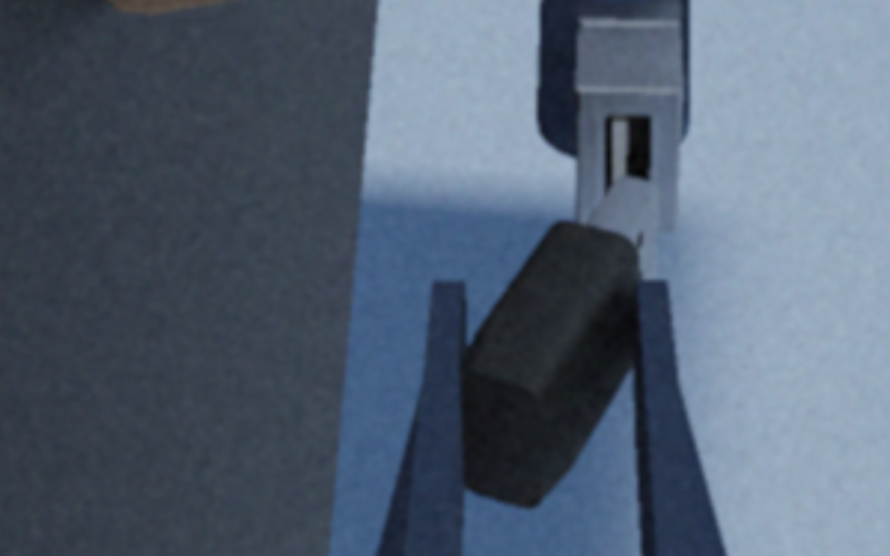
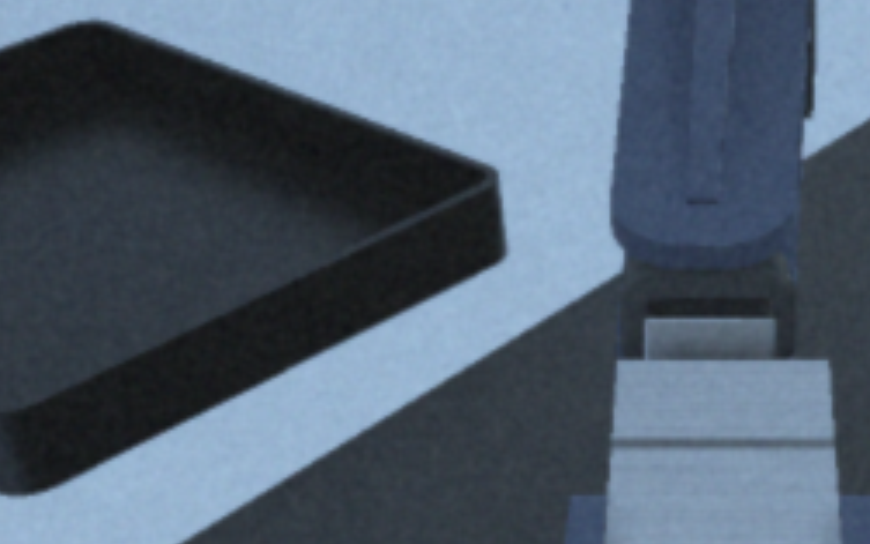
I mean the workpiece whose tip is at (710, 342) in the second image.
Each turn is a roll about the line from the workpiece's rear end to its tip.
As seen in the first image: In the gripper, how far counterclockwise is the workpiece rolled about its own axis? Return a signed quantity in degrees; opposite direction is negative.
+0.3
